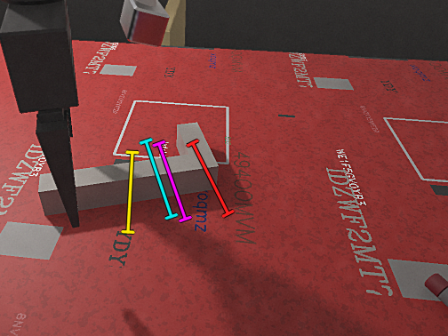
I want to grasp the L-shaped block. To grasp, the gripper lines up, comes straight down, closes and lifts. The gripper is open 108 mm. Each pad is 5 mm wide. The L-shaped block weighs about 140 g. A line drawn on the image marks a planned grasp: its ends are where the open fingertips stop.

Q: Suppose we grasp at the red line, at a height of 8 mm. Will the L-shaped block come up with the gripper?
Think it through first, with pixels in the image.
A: Open fingertips: (192, 143) and (228, 213)
Way in: a finger hits the L-shaped block at (191, 127).
Answer: No
